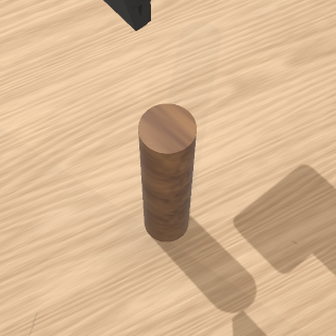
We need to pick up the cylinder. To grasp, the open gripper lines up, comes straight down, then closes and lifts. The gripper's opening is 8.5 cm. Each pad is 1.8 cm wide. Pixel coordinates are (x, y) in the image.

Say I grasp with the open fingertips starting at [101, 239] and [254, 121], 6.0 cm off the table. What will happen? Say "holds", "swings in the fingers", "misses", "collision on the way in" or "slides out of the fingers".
holds
